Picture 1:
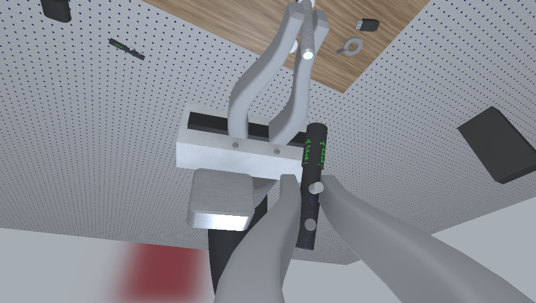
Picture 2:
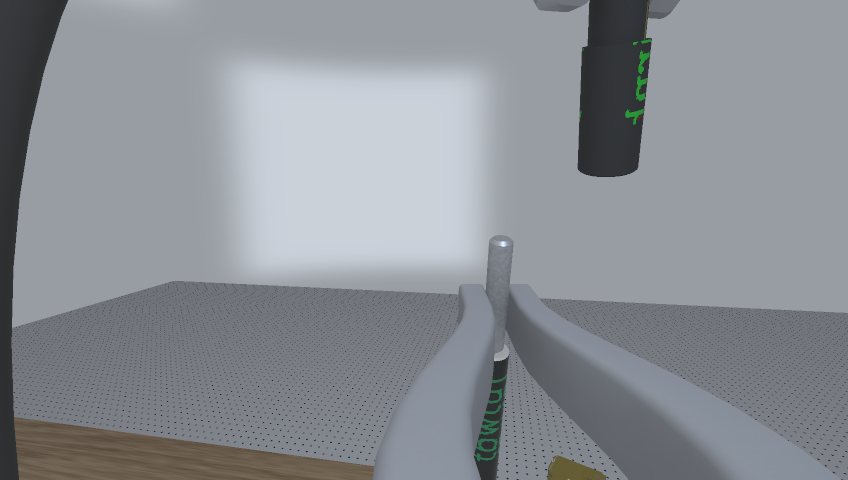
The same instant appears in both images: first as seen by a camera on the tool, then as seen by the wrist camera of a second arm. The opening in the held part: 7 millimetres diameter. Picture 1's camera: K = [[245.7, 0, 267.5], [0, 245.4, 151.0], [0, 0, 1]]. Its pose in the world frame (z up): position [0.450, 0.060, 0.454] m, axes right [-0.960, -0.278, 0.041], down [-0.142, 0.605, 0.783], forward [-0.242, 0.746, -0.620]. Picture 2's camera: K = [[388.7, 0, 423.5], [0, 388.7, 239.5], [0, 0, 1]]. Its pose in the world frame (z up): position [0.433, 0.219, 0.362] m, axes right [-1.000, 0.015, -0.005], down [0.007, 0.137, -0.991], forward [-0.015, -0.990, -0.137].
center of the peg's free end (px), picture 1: (308, 55)
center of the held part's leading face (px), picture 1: (317, 127)
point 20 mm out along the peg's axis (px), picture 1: (309, 89)
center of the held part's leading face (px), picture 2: (606, 168)
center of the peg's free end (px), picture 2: (501, 238)
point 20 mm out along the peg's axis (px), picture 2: (507, 165)
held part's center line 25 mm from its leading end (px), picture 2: (616, 26)
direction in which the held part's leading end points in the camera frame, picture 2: [0.14, 0.89, 0.44]
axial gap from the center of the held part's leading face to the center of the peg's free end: 24.0 mm
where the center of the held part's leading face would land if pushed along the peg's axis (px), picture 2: (587, 276)
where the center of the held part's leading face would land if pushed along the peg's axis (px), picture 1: (314, 90)
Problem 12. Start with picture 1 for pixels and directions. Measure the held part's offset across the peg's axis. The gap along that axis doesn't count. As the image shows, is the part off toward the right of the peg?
Yes
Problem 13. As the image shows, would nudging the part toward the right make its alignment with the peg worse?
Yes
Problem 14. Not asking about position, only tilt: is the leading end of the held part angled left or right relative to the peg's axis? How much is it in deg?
right, 9°
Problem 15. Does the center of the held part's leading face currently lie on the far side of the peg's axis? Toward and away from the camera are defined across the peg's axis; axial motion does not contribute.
yes
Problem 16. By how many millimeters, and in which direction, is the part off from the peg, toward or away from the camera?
26.8 mm away from the camera
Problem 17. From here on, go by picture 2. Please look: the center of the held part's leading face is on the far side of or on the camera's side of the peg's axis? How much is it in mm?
camera's side, 16.5 mm
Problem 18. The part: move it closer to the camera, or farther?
Farther
